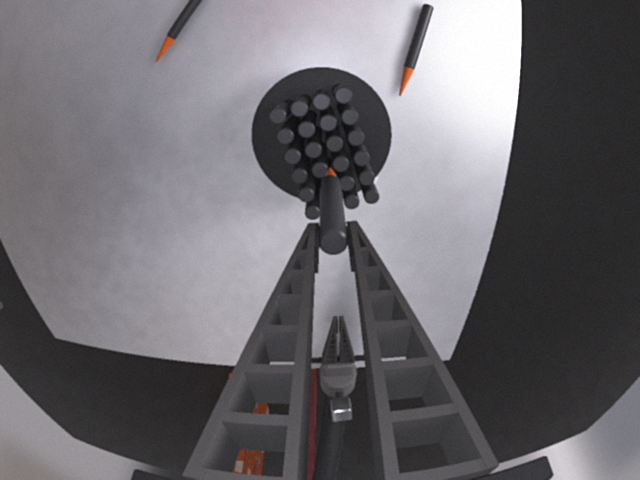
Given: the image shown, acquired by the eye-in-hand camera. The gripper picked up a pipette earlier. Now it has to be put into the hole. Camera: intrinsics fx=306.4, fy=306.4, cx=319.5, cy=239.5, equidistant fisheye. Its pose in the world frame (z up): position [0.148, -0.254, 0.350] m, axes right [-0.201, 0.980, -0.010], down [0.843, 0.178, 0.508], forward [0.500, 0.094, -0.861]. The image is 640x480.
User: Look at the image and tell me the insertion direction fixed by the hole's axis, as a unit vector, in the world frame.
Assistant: [0.00, 0.00, -1.00]
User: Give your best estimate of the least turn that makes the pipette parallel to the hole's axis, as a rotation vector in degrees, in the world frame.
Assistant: [-1, 1, 0]
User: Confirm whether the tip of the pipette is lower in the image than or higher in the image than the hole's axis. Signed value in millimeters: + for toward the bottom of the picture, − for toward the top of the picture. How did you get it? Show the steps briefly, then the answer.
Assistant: Tip at x=329, y=169, hole at x=325, y=162
Gap along the axis ≈ 80.3 mm
Pushed straight in, it lands at x=328, y=146
Its miss has a component of 16.2 px toward the top of the picture
Scale that way ≈ 0.93 px/mm
Offset = 16.2 / 0.93 = 17.4 mm
=> -17.4
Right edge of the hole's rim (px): x=331, y=162
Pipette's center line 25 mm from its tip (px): x=330, y=179
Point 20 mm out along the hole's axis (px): x=325, y=167
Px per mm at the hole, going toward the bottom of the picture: 0.9
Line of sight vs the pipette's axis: 16°
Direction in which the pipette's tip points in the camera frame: [0.02, -0.49, 0.87]
